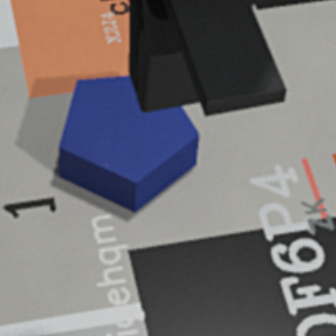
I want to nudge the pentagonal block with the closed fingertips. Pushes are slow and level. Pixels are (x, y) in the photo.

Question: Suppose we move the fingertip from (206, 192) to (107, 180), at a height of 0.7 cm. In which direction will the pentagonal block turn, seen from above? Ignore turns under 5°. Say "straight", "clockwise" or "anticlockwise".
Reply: clockwise
